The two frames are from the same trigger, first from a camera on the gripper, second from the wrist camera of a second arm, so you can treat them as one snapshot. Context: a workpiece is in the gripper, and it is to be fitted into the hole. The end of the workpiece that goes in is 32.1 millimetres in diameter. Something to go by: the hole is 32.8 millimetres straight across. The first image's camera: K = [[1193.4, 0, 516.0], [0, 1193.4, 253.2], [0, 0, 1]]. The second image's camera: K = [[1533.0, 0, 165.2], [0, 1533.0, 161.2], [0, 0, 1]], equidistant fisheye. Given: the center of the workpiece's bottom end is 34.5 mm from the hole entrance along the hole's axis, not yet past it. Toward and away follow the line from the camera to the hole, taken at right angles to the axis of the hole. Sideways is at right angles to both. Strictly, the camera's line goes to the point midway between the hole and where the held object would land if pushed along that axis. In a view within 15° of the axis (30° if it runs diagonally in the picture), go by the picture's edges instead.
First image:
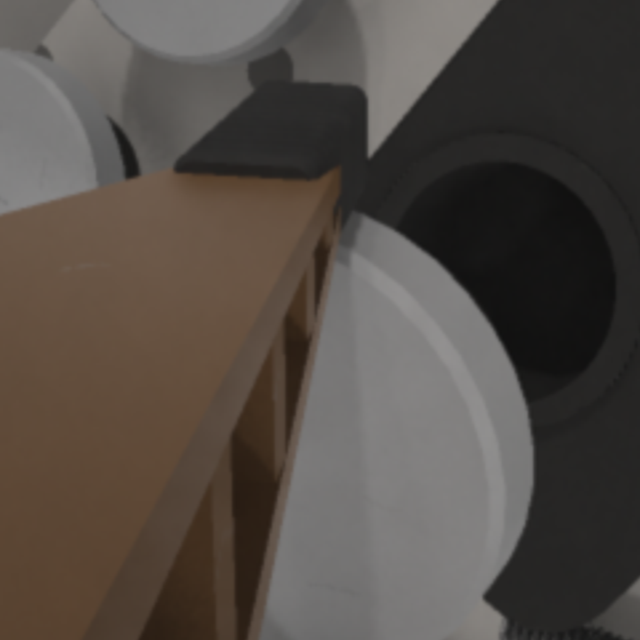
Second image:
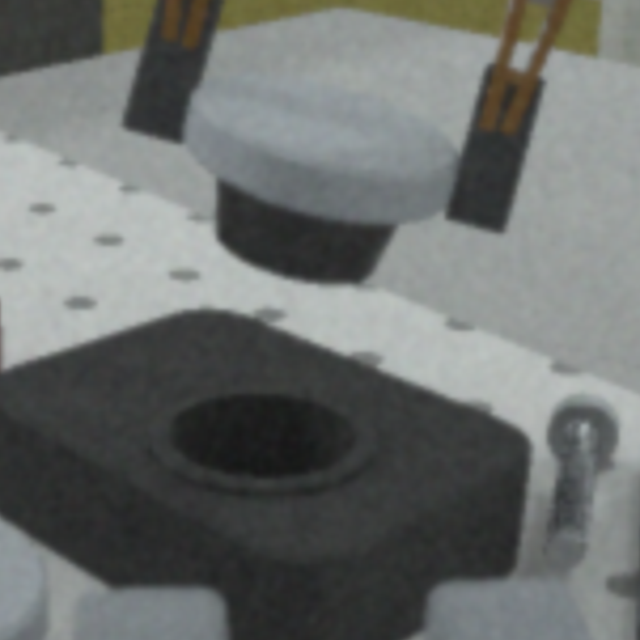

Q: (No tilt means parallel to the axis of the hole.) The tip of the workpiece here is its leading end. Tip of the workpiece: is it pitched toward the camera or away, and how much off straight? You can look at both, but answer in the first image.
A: Toward, 6°
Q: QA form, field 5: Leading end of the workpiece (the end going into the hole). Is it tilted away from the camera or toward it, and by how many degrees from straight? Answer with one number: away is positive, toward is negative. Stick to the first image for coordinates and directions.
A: -6°
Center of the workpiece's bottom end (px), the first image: (387, 363)
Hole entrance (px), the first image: (497, 284)
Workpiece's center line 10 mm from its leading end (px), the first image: (341, 401)
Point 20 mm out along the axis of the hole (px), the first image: (437, 305)
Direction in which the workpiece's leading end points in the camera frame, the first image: [0.36, -0.29, 0.88]
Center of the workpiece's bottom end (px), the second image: (294, 248)
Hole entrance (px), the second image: (262, 433)
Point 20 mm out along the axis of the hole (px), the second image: (266, 328)
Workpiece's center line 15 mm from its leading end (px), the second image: (316, 166)
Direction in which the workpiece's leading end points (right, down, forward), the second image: [-0.21, 0.92, 0.33]
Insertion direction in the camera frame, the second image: [-0.02, 0.96, 0.29]
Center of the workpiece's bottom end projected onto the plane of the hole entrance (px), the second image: (285, 433)
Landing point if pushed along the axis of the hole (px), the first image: (501, 314)
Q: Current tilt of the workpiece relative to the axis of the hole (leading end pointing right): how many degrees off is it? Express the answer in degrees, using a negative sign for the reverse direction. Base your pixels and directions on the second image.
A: -11
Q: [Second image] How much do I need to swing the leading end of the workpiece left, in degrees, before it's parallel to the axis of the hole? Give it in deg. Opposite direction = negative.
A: -11
